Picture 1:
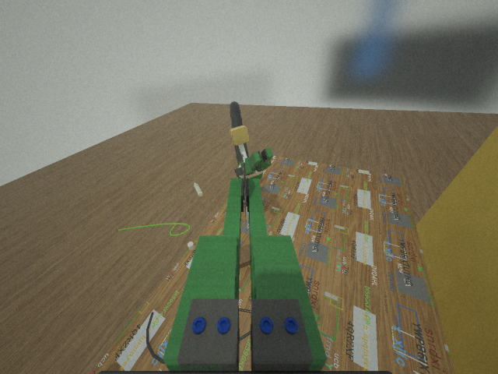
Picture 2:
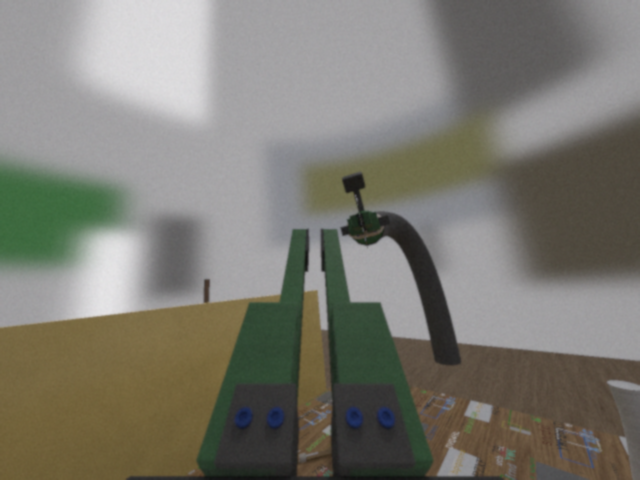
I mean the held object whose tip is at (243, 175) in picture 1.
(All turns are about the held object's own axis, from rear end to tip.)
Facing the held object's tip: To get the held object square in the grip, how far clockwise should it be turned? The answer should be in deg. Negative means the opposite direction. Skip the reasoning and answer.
-3

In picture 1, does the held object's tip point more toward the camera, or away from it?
away

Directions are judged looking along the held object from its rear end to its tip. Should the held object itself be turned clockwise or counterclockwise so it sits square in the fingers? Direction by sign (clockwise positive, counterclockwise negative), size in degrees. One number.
3
